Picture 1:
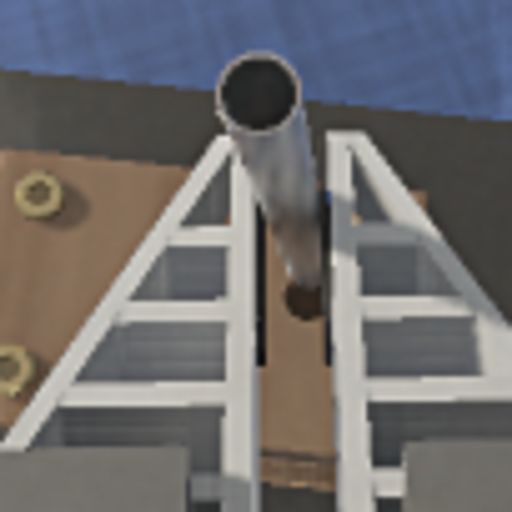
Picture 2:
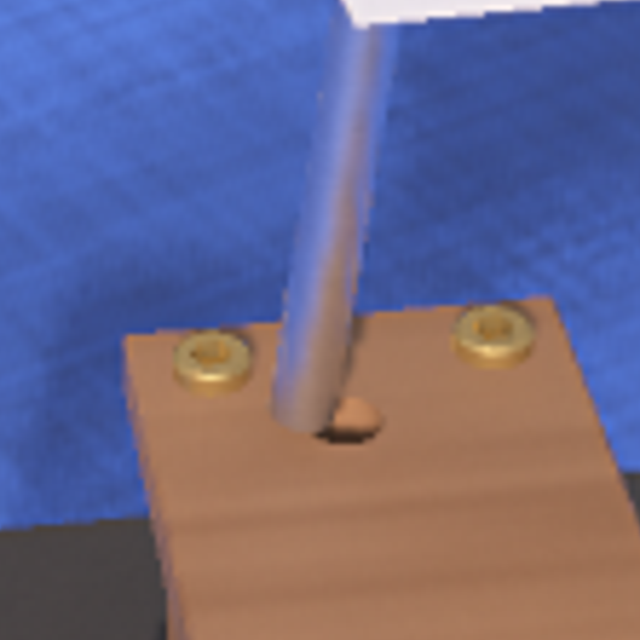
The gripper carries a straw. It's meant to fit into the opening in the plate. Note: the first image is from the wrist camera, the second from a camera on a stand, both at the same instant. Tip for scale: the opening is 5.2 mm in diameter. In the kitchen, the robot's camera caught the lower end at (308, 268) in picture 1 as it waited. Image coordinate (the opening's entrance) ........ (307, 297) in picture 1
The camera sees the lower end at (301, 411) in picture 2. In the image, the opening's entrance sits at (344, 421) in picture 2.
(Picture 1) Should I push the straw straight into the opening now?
No. Swing the straw's rear end 2° right and 8° up in the image, pivoting on its lower end. Move the straw 3.0 mm down in the image. Then slide it straight in.
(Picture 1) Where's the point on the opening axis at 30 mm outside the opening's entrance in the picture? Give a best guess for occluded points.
(309, 221)
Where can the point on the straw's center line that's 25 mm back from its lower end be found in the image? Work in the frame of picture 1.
(300, 237)
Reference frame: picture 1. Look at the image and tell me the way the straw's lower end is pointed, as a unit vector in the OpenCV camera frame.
[0.04, 0.19, 0.98]
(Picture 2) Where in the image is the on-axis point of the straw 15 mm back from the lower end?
(331, 230)
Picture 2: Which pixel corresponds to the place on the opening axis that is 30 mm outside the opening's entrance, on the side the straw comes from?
(343, 45)
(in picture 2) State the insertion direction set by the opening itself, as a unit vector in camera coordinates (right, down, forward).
[0.07, 0.86, 0.50]
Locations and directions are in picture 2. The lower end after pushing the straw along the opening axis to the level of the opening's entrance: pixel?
(301, 426)
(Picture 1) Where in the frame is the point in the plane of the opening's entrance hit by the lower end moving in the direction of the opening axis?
(308, 271)
